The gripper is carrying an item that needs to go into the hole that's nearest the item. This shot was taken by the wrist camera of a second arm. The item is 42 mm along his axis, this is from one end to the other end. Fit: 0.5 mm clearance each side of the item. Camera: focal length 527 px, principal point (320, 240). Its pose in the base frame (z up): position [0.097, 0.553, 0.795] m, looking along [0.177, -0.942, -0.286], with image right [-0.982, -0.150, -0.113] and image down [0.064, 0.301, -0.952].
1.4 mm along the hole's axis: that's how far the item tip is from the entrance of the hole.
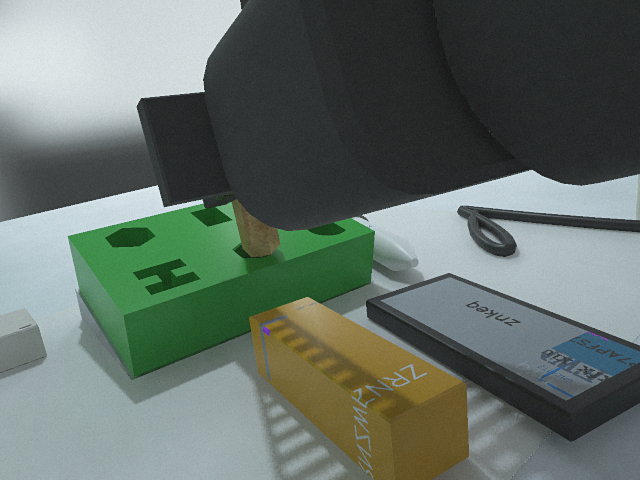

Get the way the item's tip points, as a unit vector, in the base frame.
[0.04, -0.29, -0.95]

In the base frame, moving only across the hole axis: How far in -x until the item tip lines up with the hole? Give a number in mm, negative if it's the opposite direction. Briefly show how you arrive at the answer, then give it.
Move right ≈ -3.4 mm, along [-0.96, -0.27, -0.11]
Move away from the camera ≈ 1.9 mm, along [0.25, -0.95, 0.20]
x: -3.4 × -0.96 + 1.9 × 0.25 = 3.7 mm
Answer: -3.7

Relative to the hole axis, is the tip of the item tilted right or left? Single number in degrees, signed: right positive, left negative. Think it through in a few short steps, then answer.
Tip at (261, 247)
10 mm back along its center line: (257, 228)
If it were straight, that would be at (261, 226)
The difference has a component of 3.5 px left
At about 2.39 px/mm, that's 3.5 / 2.39 = 1.5 mm
Its back end leans asin(1.5 / 10) = 9° that way, so its tip points right
Answer: 9

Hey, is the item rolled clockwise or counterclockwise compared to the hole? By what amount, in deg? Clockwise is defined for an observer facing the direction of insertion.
3° clockwise

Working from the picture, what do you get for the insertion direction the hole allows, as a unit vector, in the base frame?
[0.16, -0.16, -0.97]

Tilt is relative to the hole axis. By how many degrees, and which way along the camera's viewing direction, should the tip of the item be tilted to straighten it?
6° toward the camera

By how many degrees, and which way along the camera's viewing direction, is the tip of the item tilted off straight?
6° away from the camera

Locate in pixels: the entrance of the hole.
(253, 248)

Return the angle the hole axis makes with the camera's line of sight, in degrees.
62

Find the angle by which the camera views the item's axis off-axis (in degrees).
56

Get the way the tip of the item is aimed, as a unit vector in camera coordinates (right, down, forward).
[0.11, 0.82, 0.56]

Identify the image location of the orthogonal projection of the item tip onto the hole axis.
(253, 246)

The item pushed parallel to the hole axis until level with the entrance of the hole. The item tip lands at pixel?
(261, 250)
